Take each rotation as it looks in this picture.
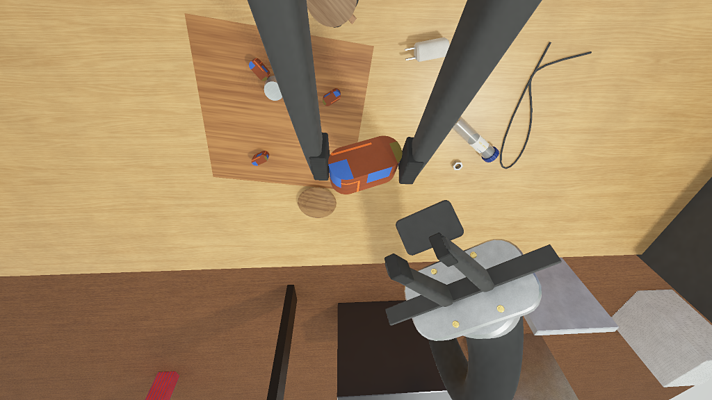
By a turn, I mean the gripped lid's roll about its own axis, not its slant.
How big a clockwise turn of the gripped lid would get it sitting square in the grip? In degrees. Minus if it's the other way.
21
